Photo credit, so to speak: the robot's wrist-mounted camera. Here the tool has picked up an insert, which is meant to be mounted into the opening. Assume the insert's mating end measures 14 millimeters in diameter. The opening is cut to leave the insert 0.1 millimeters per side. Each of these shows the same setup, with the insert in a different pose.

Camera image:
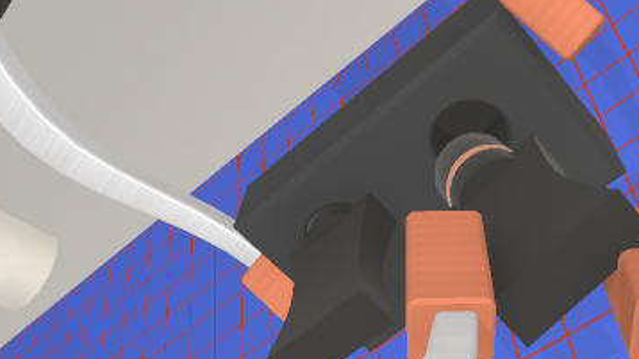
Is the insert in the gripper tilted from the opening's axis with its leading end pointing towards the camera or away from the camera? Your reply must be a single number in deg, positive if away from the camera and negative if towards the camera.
9
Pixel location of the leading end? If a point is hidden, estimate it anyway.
[471, 169]

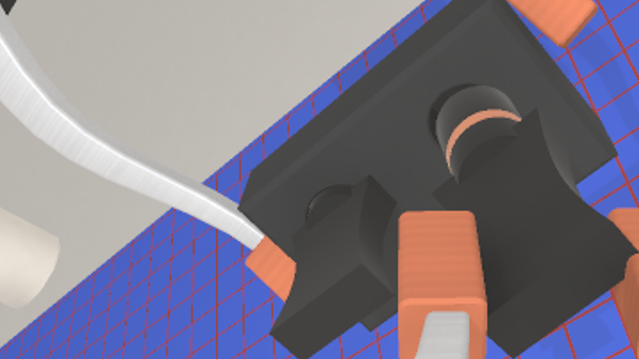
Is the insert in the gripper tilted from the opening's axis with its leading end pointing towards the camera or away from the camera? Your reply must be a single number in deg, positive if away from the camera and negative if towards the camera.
-5
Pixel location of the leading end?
[474, 120]

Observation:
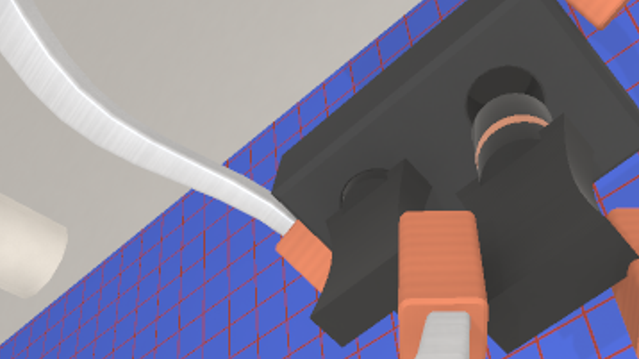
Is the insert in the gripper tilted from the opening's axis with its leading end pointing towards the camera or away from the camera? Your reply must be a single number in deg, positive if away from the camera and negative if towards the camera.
0
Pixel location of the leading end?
[511, 127]

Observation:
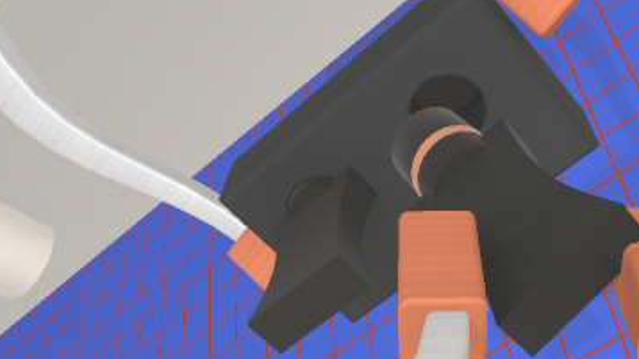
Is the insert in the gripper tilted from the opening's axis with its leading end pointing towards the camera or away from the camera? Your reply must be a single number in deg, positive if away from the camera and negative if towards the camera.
1
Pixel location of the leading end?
[426, 143]

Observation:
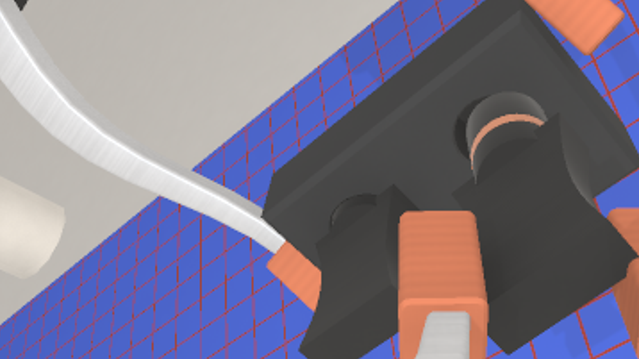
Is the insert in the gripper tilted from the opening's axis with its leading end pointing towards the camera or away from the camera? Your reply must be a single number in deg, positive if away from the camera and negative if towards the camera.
1
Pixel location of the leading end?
[505, 126]
